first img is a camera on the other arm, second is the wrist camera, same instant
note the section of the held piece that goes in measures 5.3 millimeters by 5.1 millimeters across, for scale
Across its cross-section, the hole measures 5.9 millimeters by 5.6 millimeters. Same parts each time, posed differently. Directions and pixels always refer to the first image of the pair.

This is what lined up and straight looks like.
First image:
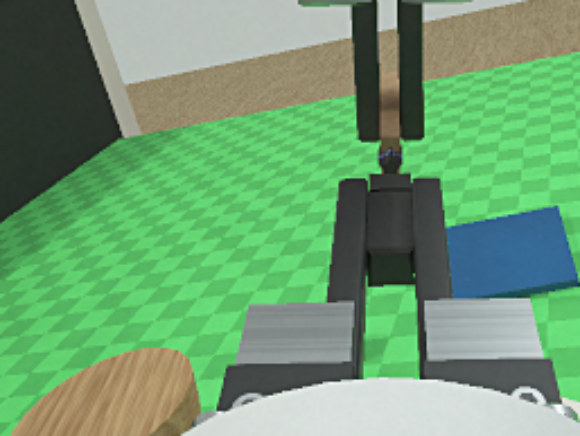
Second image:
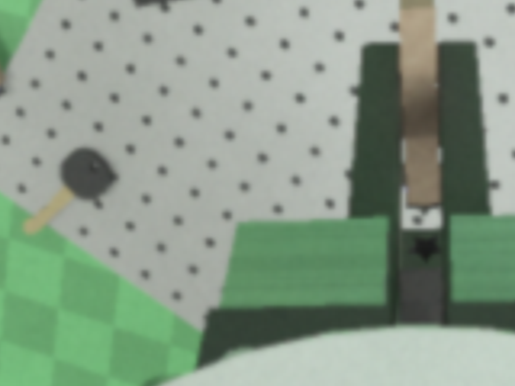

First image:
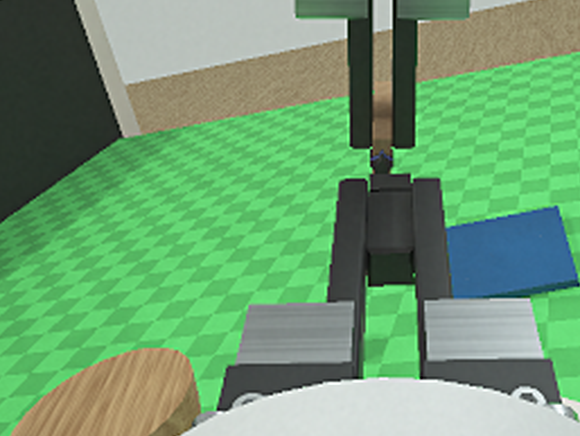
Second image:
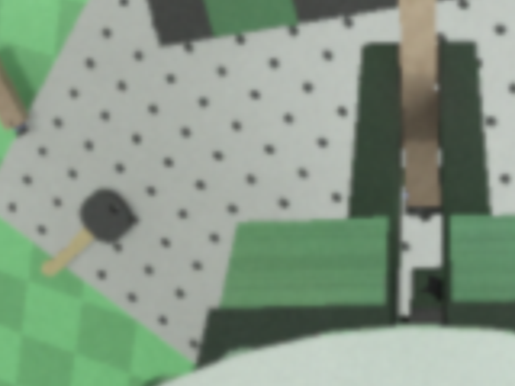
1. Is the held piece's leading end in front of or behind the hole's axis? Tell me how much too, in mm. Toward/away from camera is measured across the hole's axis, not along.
behind, 2.5 mm
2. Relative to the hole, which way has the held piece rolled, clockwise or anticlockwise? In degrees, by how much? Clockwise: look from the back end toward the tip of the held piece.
anticlockwise, 1.8°
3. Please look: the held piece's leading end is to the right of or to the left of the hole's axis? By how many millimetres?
left, 2.0 mm
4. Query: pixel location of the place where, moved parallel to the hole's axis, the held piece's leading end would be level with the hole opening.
x=381, y=200

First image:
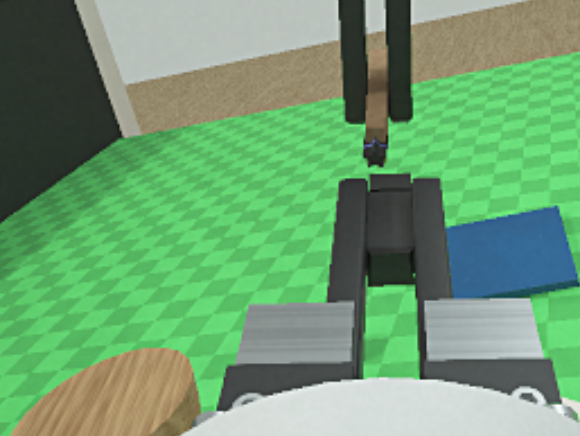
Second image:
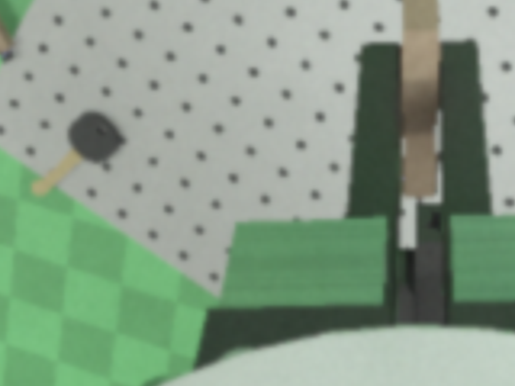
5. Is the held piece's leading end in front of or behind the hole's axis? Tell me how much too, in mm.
in front, 1.9 mm
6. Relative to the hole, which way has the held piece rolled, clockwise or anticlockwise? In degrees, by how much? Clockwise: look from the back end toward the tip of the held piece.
0.0°
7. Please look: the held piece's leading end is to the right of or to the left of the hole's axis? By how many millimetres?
left, 3.4 mm
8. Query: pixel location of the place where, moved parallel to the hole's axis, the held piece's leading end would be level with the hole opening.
x=374, y=182

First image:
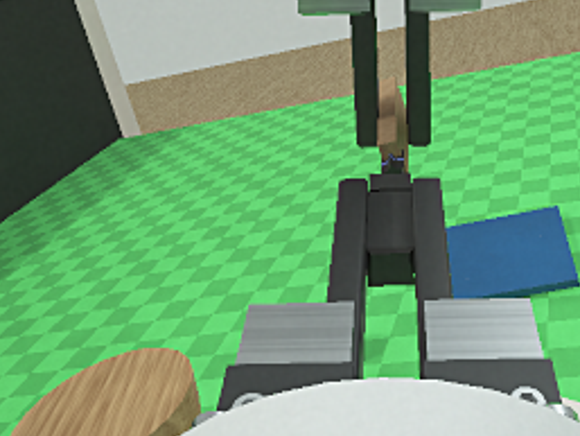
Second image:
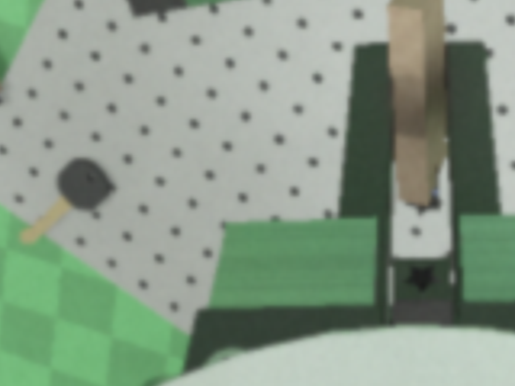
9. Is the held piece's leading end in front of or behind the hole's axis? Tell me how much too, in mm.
behind, 3.1 mm
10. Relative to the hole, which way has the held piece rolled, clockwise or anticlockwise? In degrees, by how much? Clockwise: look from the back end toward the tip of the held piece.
clockwise, 15.7°
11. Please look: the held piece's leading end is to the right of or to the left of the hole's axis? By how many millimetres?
right, 0.6 mm
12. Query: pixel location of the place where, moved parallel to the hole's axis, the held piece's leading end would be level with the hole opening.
x=393, y=203
